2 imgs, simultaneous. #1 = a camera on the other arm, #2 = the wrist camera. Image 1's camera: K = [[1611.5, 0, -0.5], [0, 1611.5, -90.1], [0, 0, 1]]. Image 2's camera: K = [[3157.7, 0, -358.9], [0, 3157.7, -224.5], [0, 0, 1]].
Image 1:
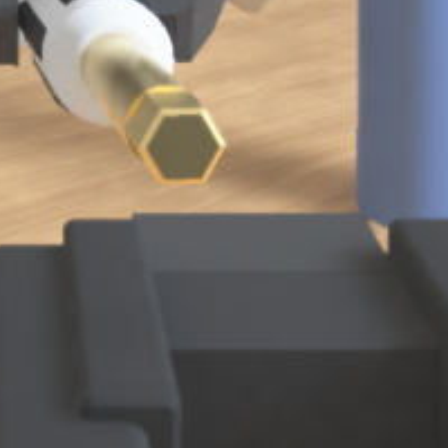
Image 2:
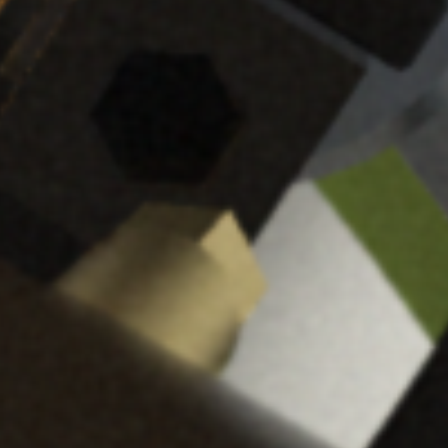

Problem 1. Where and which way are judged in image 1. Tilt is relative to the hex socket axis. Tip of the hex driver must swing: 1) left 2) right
1
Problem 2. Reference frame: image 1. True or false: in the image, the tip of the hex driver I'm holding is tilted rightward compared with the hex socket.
True
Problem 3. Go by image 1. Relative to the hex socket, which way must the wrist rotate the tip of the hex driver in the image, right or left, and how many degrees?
Left, 6 degrees
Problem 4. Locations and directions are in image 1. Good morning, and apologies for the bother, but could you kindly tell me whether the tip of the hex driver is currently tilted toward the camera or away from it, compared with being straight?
Toward
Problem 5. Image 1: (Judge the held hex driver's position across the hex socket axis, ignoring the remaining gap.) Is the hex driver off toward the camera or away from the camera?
toward the camera
